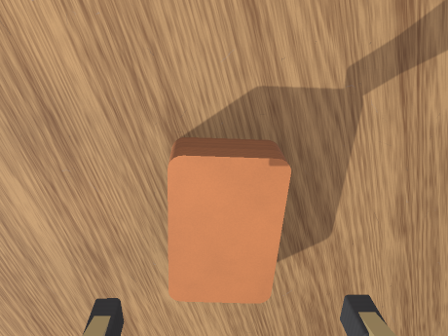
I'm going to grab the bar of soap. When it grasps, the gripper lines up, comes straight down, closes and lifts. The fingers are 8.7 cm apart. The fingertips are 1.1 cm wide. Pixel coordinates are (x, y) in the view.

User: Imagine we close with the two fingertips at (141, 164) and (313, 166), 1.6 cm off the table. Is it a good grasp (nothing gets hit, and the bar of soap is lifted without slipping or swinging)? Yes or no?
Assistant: Yes
